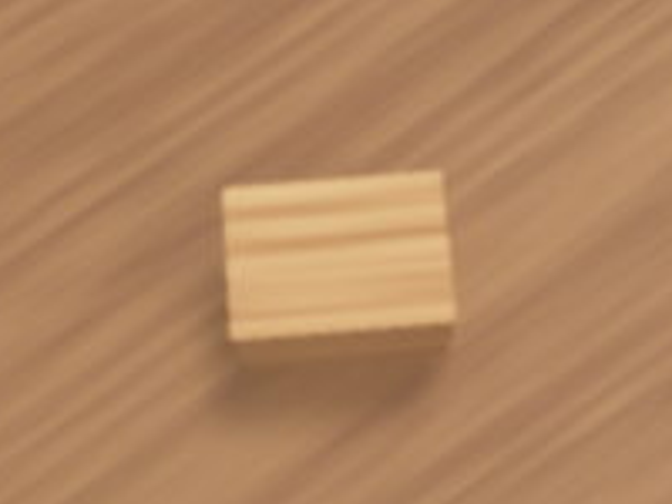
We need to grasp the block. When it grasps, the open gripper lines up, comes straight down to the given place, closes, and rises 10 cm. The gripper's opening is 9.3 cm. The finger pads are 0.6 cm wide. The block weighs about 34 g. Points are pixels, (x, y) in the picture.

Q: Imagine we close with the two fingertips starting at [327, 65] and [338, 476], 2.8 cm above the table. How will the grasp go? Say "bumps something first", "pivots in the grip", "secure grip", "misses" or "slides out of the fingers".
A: secure grip
